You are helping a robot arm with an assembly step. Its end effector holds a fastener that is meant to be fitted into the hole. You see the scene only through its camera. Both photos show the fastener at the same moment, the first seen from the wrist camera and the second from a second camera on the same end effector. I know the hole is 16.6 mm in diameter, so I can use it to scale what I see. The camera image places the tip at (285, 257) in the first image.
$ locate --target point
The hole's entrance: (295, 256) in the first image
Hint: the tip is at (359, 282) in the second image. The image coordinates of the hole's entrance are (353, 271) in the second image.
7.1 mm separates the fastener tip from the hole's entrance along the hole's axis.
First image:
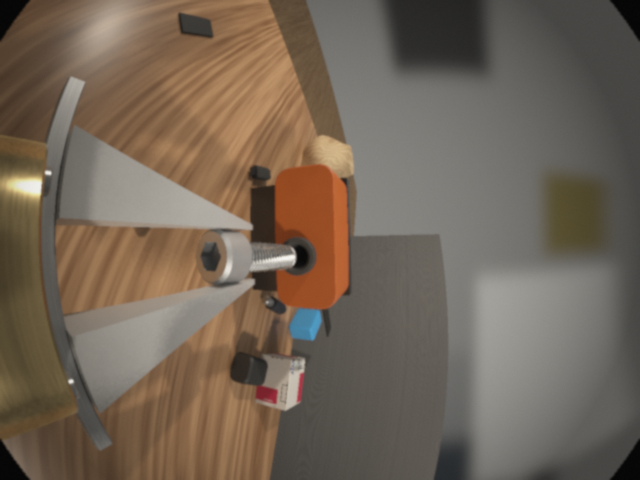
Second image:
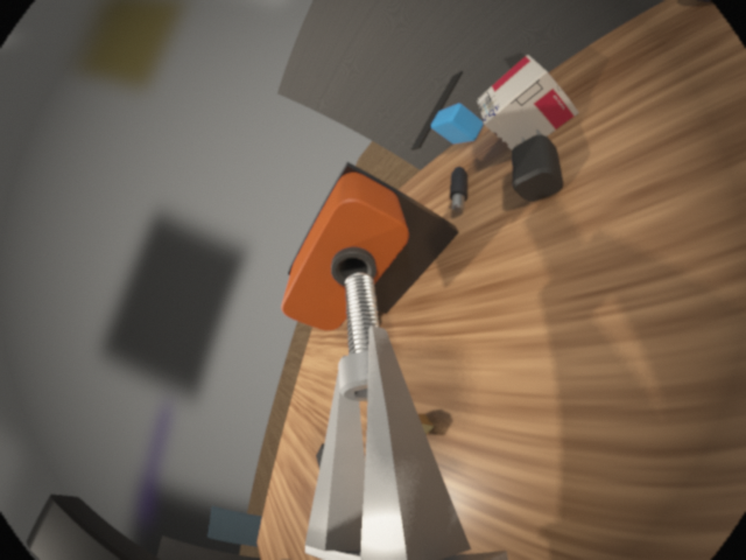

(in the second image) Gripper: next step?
Swing the fastener's back end 3° to the left and 7° toward the viewer, pivoting on its tip. Move the fastener 3.2 mm to the left and 2.1 mm toward the viewer. Then guide it straight in.
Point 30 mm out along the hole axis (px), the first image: (274, 260)
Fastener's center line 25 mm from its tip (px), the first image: (262, 257)
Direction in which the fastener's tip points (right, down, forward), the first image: [0.39, 0.06, 0.92]
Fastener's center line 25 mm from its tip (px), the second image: (362, 319)
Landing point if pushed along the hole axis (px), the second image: (359, 274)
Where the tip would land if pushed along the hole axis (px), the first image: (290, 256)
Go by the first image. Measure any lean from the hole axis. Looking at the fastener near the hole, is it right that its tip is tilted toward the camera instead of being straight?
Yes
